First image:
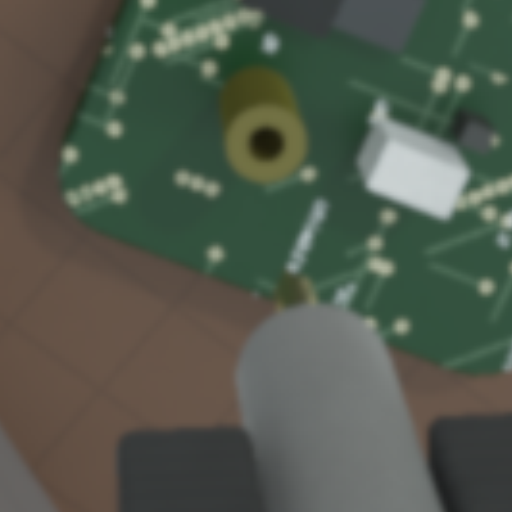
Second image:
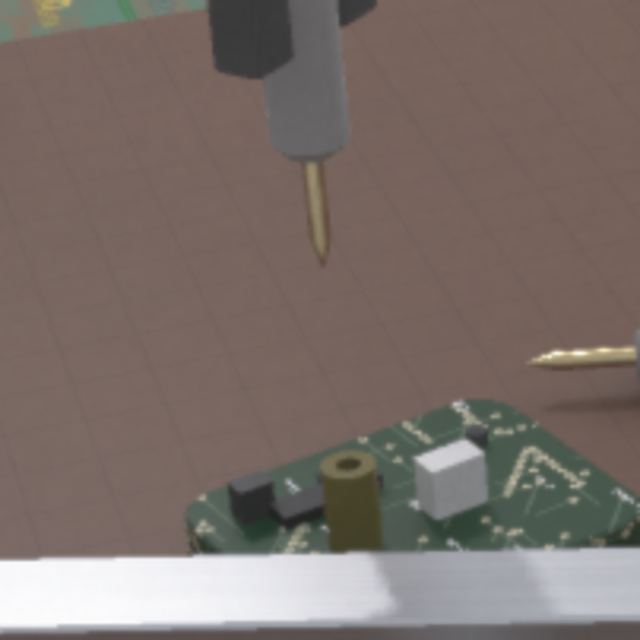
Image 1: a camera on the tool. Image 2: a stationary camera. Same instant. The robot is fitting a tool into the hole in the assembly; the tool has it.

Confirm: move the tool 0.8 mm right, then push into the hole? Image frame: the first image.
Yes. It's already straight, so go ahead.

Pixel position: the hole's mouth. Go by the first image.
(266, 144)

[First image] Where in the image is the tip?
(287, 270)

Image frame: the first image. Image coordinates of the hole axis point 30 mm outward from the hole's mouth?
(297, 266)

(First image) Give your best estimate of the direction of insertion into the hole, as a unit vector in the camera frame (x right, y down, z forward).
[-0.02, -0.22, 0.97]

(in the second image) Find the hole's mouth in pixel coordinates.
(348, 464)

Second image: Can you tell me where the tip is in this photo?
(323, 267)

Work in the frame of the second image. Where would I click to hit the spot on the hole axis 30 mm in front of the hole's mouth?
(328, 270)

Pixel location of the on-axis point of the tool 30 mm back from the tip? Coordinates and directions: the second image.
(301, 61)

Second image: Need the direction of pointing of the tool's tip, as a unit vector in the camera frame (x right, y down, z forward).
[0.06, 0.90, 0.42]

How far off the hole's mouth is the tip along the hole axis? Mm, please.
30.9 mm

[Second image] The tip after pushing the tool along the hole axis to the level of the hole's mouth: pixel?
(344, 467)

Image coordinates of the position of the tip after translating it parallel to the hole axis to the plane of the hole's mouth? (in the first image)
(257, 144)
